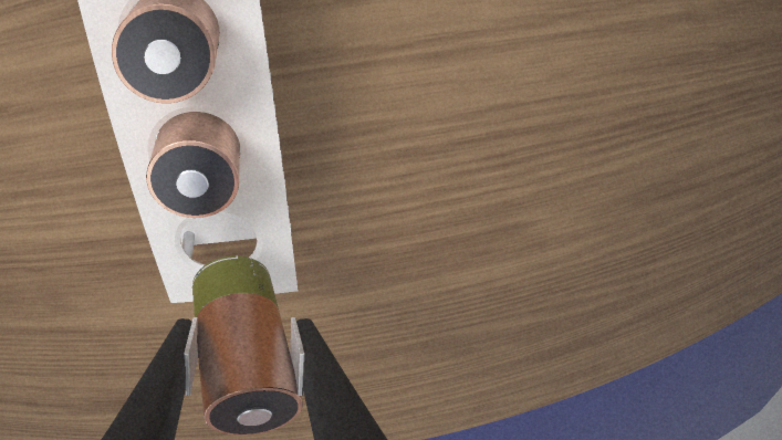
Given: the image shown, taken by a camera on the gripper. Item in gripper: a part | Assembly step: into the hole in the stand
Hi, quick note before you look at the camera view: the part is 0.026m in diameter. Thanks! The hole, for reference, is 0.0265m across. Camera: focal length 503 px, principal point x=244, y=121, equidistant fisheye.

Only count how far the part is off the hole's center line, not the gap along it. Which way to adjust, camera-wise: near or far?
Near.
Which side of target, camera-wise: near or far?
Far.
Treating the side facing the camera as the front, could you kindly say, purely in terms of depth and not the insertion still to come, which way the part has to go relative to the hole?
Toward the front
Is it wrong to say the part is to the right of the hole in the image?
No
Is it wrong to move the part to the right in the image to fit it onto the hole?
Yes
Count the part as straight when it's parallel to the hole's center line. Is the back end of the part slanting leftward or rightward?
It slants rightward.
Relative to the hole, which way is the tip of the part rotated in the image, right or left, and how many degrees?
Left, 8 degrees
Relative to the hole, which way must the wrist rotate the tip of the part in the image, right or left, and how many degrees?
Right, 8 degrees
